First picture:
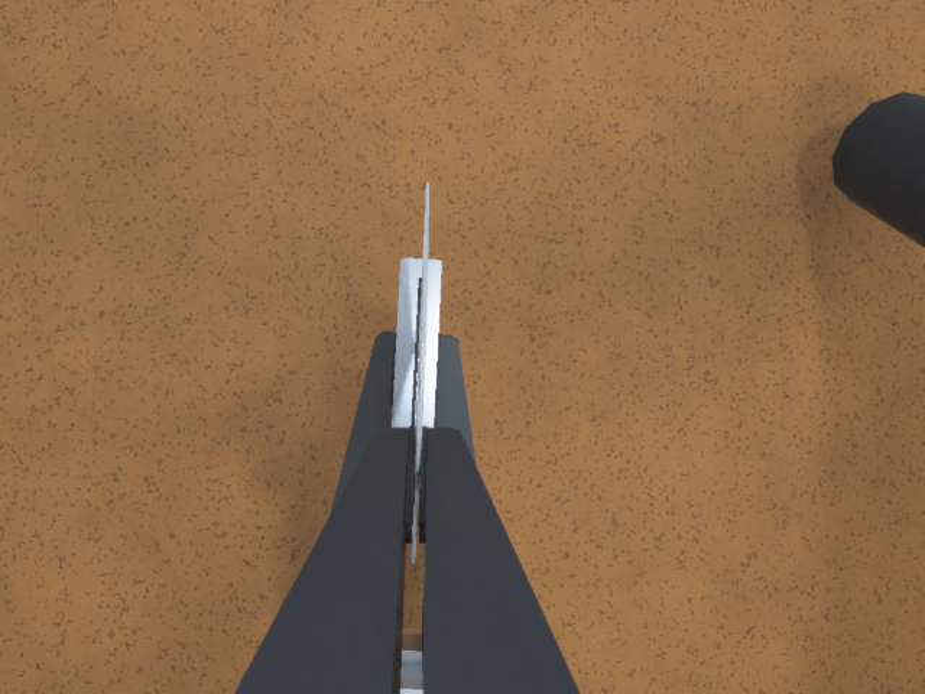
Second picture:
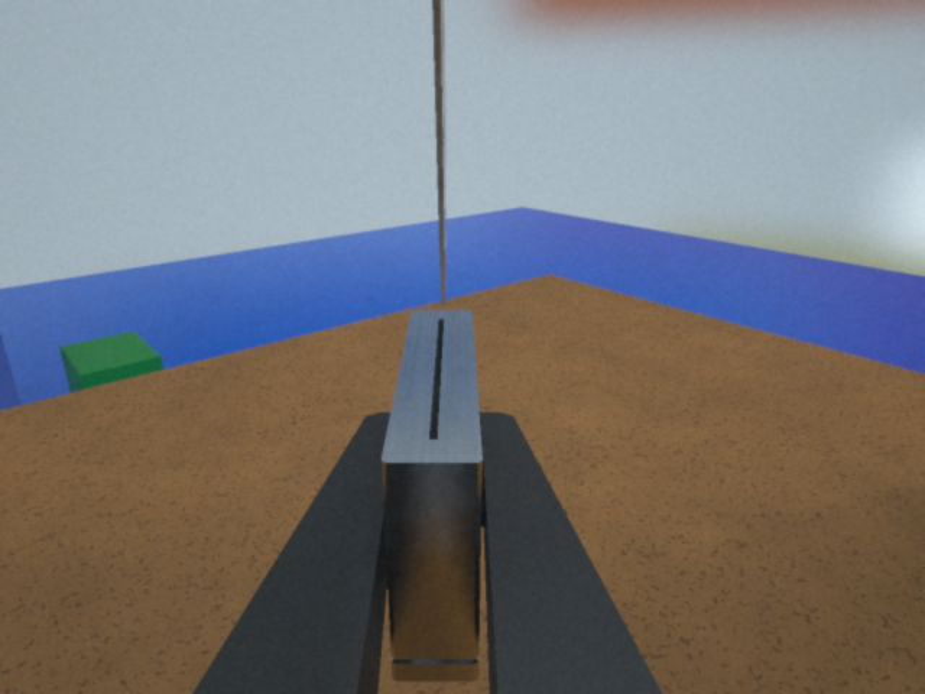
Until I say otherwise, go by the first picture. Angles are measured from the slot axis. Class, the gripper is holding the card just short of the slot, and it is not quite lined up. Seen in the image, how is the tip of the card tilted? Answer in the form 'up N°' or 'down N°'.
up 35°
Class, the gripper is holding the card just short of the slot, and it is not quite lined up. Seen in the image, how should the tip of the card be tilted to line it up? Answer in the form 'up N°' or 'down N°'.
down 35°
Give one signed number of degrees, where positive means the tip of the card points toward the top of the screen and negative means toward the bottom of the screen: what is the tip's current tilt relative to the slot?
35
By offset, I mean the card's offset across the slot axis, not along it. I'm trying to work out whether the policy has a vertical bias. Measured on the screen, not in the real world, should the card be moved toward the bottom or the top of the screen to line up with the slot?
Bottom
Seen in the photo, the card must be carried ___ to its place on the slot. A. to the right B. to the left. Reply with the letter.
B
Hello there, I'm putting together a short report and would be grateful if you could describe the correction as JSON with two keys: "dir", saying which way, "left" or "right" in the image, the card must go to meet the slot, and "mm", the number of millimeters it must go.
{"dir": "left", "mm": 2.0}
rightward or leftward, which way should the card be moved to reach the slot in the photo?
leftward
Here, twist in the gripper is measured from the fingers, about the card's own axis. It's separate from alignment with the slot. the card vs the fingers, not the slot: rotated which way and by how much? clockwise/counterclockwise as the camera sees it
clockwise, 3°
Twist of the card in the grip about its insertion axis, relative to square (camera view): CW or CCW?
CW
